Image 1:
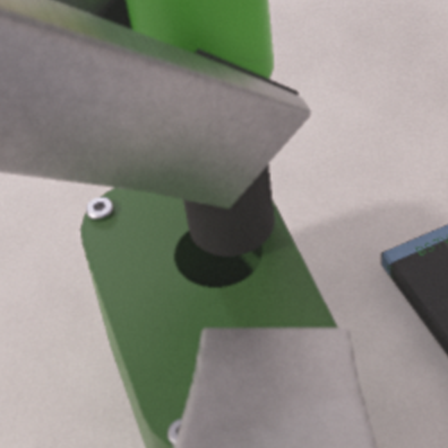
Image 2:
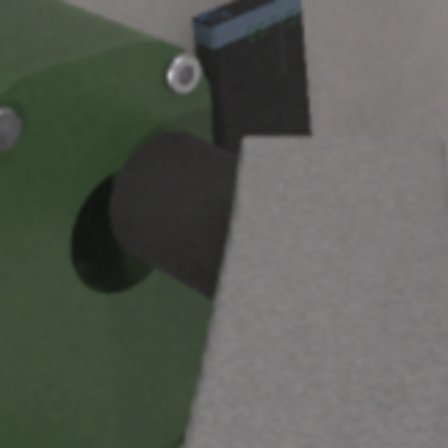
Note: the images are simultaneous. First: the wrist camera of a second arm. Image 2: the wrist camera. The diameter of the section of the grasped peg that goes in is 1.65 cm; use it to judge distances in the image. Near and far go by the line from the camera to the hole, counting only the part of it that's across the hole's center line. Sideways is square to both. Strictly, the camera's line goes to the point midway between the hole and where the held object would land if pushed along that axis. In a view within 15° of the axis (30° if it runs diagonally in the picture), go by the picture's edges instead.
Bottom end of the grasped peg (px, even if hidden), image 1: [232, 229]
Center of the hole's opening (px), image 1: [218, 252]
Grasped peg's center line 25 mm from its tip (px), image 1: [218, 136]
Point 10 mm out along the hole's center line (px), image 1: [213, 217]
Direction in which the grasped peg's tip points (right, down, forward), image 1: [0.07, 0.60, 0.80]
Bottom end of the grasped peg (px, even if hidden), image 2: [153, 189]
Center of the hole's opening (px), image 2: [125, 229]
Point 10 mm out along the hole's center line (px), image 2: [175, 256]
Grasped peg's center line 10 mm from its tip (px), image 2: [203, 215]
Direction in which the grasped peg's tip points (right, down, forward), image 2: [-0.68, -0.22, 0.69]
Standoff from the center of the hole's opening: 0.3 mm
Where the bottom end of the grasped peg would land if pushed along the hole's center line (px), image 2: [152, 188]
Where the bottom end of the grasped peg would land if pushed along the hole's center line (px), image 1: [232, 230]
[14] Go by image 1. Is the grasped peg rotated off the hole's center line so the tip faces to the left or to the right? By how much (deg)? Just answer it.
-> 1 degree right
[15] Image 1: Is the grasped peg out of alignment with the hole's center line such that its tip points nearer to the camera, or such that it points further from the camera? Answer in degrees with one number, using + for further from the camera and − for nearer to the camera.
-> 1
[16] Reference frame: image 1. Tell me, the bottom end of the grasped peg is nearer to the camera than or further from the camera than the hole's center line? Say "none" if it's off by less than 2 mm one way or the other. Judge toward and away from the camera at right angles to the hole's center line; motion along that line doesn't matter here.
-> Further
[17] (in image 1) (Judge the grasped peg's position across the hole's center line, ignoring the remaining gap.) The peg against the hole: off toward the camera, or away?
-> away
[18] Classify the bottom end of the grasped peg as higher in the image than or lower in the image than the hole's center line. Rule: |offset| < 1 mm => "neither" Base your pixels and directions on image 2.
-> Higher
